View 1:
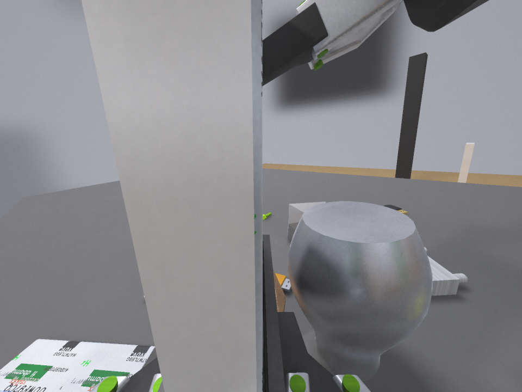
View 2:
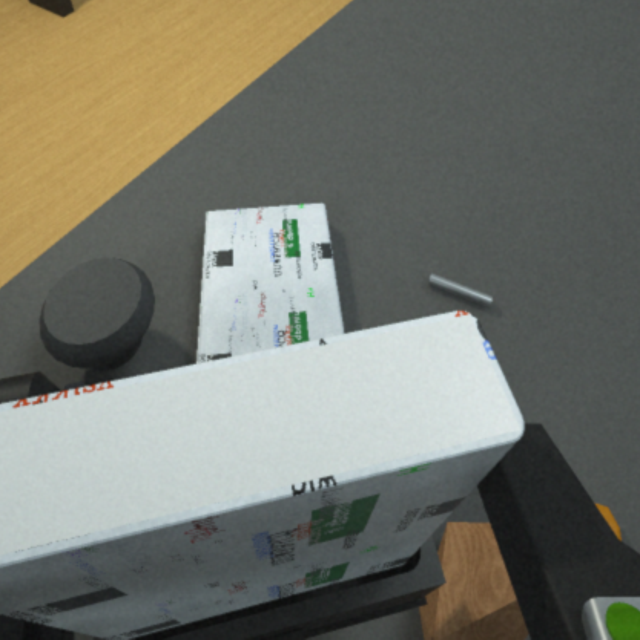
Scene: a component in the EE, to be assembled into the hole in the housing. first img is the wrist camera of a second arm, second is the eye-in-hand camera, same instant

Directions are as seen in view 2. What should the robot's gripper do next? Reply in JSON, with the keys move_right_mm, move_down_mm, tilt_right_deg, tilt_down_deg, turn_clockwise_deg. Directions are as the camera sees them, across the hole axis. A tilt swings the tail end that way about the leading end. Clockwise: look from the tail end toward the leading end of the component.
{"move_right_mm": 1.3, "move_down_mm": -1.0, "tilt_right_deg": 0, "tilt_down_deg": 0, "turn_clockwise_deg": 0}
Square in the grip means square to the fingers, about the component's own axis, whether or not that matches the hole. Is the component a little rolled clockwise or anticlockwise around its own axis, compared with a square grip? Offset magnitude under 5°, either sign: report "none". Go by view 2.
Anticlockwise
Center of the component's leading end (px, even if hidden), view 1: (238, 289)
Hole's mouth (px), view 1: (236, 290)
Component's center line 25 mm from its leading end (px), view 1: (235, 224)
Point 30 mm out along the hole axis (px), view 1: (233, 212)
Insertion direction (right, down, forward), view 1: [0.00, 0.96, 0.29]
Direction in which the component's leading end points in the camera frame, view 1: [0.00, 0.96, 0.28]
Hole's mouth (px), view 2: (266, 553)
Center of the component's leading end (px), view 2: (260, 557)
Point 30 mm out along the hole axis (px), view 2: (260, 532)
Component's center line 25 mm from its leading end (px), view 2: (255, 539)
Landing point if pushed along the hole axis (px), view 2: (261, 558)
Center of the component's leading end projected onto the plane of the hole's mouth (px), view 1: (238, 293)
